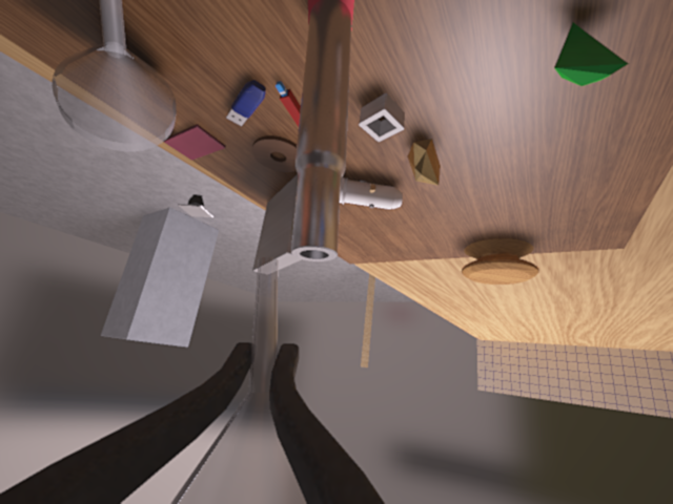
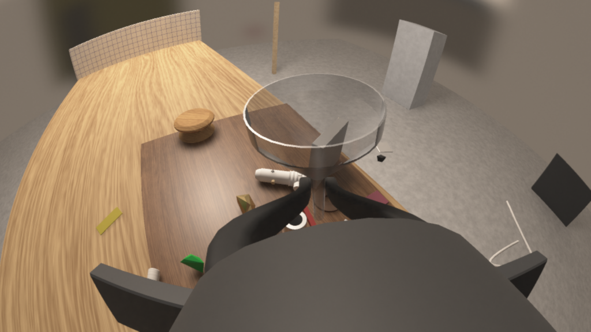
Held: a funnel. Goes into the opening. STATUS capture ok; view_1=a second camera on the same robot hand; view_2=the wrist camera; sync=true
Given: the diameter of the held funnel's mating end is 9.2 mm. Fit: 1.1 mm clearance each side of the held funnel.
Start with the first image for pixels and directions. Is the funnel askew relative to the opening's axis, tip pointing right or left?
Left

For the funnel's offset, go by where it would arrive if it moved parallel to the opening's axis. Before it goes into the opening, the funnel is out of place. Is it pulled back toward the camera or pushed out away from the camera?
Pushed out

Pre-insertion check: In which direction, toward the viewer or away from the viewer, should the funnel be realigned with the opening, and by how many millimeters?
Toward the viewer, 3.4 mm

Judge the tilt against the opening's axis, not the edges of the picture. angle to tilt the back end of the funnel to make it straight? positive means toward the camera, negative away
-3.2°
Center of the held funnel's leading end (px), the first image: x=268, y=260
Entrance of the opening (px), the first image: x=314, y=254
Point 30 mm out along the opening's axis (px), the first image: x=308, y=335
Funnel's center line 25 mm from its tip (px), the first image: x=265, y=326
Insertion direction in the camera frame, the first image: [0.04, -0.94, 0.33]
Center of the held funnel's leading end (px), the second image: x=319, y=216
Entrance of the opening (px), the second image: x=294, y=219
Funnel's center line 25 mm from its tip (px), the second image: x=318, y=196
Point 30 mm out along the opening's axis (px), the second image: x=294, y=193
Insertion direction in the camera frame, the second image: [0.00, 0.73, 0.69]
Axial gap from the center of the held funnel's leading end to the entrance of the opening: 2.8 mm
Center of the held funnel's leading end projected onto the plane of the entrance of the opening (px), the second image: x=318, y=218
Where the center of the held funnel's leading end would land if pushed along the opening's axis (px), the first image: x=269, y=253
